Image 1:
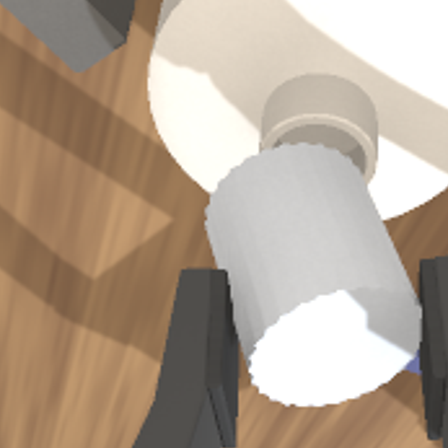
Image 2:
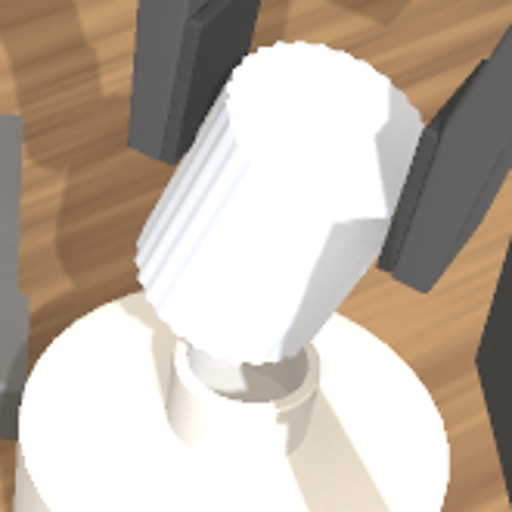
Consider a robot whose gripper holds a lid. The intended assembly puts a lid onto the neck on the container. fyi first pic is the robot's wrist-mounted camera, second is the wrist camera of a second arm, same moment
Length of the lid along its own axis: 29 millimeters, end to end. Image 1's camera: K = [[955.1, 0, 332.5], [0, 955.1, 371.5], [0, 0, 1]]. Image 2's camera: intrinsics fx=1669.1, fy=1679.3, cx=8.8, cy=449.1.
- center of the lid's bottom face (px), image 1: (286, 208)
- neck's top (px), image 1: (317, 162)
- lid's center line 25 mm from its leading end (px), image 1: (330, 327)
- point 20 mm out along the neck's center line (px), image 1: (313, 253)
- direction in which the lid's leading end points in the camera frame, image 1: [-0.28, -0.78, 0.56]
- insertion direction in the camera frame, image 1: [0.02, -0.81, 0.58]
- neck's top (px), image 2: (247, 358)
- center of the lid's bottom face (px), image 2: (230, 279)
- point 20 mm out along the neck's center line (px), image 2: (270, 242)
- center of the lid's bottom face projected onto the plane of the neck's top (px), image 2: (219, 341)
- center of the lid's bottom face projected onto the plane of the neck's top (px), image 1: (289, 160)
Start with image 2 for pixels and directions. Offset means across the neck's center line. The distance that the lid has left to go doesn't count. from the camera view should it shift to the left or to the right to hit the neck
to the right
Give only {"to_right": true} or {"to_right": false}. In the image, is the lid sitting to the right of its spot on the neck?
{"to_right": false}
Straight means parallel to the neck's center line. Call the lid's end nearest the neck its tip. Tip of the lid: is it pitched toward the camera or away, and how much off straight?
Away, 7°
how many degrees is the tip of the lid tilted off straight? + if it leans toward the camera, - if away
-7°
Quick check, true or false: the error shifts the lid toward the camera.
False
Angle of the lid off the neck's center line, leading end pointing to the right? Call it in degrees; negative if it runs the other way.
-16
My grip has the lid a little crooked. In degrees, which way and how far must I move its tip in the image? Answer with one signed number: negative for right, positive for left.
-16°
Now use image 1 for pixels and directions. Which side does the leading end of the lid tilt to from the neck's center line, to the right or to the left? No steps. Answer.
left
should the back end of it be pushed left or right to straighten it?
left
